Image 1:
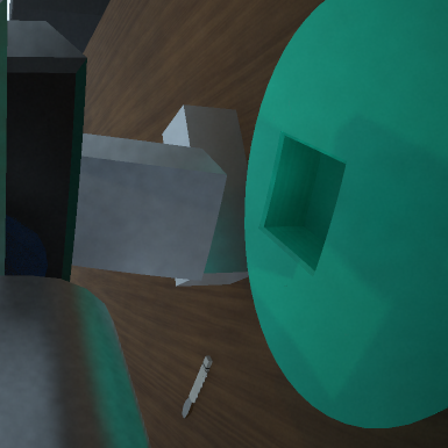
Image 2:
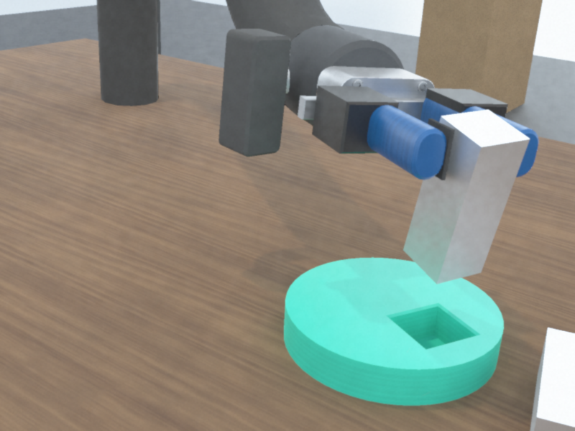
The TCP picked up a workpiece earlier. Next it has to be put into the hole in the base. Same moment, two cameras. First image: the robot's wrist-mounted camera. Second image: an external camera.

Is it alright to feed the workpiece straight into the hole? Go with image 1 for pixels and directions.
Not yet. Tilt the workpiece's back end 5° toward the bottom of the picture and 11° toward the viewer, pivoting on its tip. Move the workpiece 3.0 mm toward the top of the picture and 1.6 mm away from the viewer. Then push it straight in.
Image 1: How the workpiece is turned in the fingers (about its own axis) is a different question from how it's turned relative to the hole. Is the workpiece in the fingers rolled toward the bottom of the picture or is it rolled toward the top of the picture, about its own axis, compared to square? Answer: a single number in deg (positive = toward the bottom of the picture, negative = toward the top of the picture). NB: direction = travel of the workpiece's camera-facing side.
-8
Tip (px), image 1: (203, 210)
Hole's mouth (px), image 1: (298, 199)
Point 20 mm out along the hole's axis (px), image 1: (234, 198)
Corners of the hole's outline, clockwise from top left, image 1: (281, 135), (343, 164), (312, 271), (261, 226)
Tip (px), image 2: (441, 261)
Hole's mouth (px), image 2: (432, 324)
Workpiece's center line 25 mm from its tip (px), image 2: (457, 212)
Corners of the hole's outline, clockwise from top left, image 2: (389, 316), (438, 304), (477, 333), (426, 347)
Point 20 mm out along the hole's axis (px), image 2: (438, 284)
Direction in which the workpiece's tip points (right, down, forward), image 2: [-0.14, 0.82, 0.56]
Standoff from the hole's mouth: 29.3 mm
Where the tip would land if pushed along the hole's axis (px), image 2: (432, 321)
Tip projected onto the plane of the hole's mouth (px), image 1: (301, 211)
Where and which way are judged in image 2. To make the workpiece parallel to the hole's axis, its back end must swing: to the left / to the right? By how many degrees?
8° left
